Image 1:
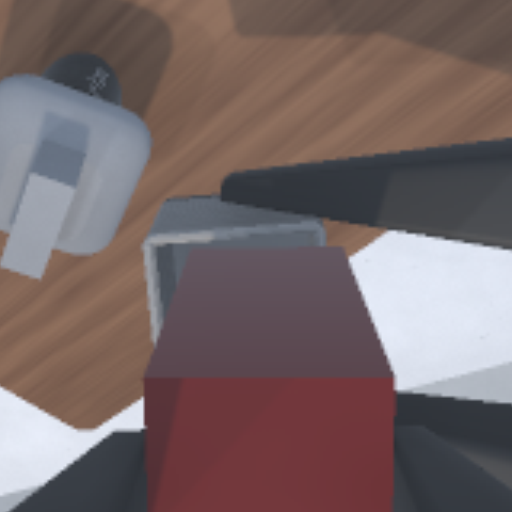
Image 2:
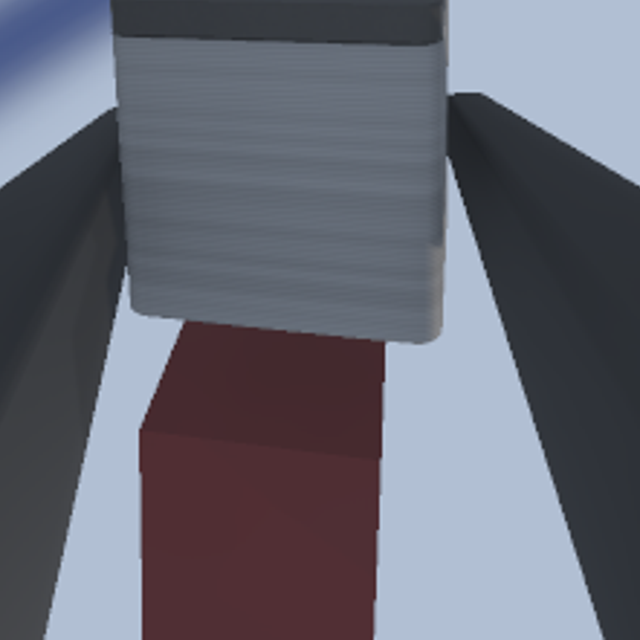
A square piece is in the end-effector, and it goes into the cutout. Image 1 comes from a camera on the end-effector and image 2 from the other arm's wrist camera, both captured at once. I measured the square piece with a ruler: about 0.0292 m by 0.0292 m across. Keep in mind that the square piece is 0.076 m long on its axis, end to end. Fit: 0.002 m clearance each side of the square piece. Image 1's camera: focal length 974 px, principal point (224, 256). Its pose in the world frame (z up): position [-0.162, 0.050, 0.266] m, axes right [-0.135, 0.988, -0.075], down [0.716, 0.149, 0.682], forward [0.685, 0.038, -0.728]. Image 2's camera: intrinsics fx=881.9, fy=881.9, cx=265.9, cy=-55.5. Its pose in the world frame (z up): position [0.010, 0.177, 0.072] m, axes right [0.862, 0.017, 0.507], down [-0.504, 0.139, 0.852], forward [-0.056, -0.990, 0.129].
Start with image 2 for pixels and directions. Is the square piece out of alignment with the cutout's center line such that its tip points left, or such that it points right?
right
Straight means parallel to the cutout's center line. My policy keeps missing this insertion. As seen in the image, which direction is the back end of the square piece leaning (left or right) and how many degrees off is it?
Left, 3 degrees
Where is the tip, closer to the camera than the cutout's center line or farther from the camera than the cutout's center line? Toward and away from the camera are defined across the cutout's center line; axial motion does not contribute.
closer
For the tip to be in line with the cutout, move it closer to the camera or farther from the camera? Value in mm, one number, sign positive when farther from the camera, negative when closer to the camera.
5.0
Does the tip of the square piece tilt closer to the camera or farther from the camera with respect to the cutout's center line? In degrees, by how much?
1 deg closer
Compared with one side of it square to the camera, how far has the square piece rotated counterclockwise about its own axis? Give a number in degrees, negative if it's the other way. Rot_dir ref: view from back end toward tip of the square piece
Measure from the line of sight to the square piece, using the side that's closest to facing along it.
8
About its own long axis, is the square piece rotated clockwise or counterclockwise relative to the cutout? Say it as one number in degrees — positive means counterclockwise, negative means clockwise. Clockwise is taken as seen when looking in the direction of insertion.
-4
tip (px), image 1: (267, 320)
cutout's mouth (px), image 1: (240, 316)
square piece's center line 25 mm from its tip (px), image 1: (267, 360)
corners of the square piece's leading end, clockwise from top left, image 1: (191, 248), (343, 246), (342, 391), (194, 391)
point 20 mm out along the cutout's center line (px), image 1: (238, 349)
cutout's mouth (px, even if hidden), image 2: (304, 249)
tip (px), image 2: (275, 365)
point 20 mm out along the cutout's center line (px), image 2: (308, 379)
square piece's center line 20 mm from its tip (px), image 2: (273, 494)
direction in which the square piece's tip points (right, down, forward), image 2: [0.01, -0.98, -0.19]
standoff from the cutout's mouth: 14.1 mm
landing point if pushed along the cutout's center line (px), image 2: (272, 269)
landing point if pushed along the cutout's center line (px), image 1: (266, 299)
